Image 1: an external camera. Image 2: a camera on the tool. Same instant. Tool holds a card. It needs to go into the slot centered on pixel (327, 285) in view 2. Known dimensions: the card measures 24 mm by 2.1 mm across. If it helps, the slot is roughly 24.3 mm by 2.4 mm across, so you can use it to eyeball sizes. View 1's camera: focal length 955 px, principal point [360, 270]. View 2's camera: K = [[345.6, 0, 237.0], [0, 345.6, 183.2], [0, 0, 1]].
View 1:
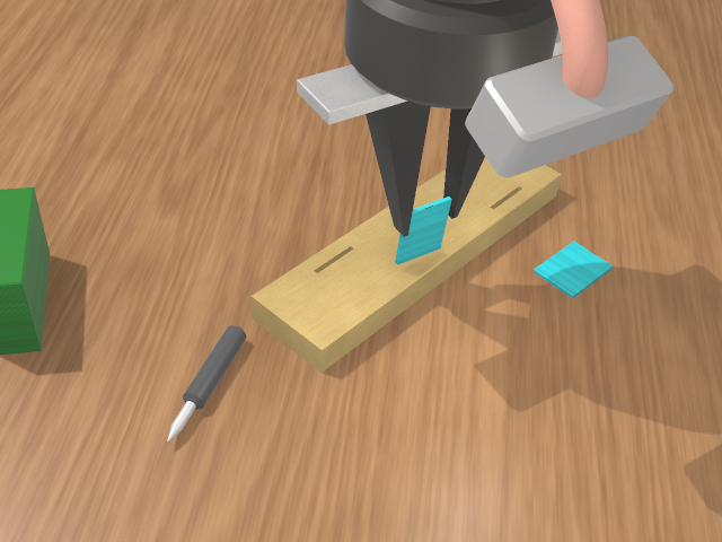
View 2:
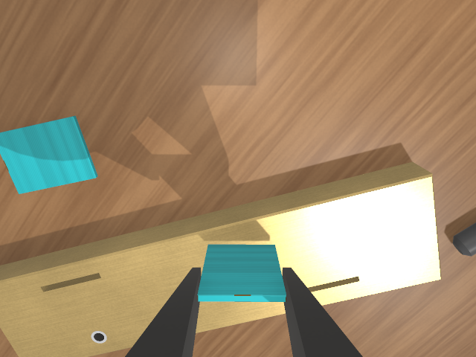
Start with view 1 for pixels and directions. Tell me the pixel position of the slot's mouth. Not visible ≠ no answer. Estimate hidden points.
[334, 259]

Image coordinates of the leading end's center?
[417, 255]

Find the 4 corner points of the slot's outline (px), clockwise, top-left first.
[313, 270], [350, 246], [354, 248], [317, 273]

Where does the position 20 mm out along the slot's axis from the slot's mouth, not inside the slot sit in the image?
[335, 226]

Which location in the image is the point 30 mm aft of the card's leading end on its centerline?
[427, 208]

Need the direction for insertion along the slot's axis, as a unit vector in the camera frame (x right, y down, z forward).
[-0.05, 0.72, 0.69]

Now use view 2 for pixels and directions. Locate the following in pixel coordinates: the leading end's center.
[241, 246]

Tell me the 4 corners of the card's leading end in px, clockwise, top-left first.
[208, 244], [275, 244], [274, 249], [208, 249]

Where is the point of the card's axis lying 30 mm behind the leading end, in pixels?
[241, 294]

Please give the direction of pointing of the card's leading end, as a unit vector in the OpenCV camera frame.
[0.01, -0.26, 0.97]

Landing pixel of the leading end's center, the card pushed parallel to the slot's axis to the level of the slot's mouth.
[241, 242]

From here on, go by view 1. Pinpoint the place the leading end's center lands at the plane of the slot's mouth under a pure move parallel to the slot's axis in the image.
[417, 260]

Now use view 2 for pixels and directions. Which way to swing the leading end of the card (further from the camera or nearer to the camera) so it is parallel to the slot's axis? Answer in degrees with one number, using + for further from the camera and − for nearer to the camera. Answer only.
-5

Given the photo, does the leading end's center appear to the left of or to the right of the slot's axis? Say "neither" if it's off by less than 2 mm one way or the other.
Left

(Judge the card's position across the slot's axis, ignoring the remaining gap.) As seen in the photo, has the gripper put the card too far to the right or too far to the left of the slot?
It has put it too far to the left.

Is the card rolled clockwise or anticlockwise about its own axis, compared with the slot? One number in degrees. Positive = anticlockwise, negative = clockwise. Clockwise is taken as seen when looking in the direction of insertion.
-15

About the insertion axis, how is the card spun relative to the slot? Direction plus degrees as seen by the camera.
CW 15°

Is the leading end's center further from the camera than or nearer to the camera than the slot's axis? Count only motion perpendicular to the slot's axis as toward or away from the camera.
Nearer

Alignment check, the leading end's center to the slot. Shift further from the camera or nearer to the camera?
Further

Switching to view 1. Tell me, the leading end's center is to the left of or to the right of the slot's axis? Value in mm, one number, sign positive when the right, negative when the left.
38

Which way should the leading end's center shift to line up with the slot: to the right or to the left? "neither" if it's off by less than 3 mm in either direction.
Left
